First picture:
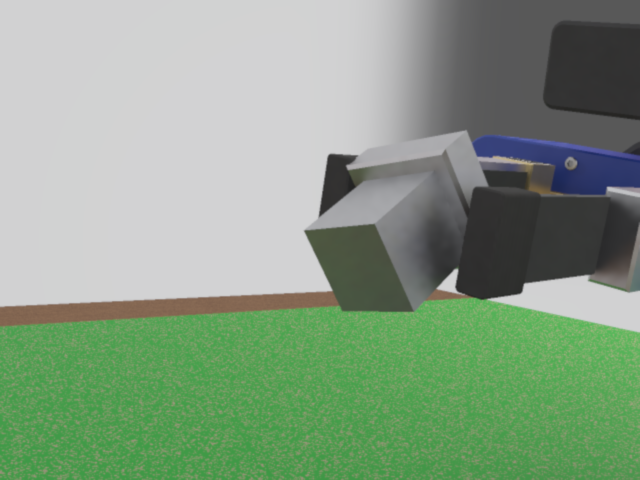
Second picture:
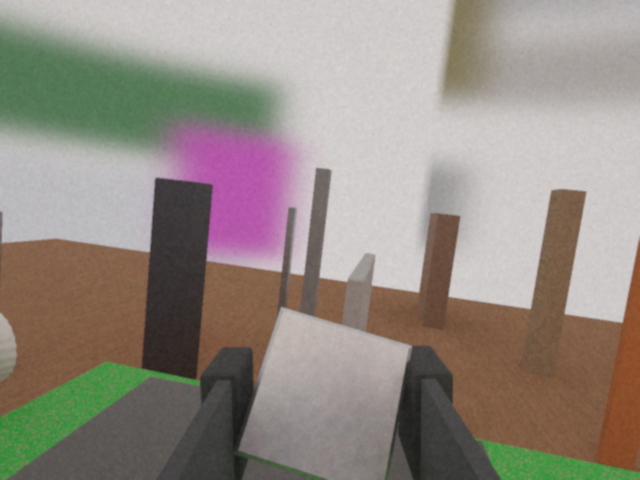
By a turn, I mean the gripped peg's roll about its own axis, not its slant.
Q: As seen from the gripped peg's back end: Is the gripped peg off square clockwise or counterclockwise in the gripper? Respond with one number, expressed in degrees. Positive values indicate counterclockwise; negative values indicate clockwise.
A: -16
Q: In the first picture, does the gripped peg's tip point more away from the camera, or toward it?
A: toward
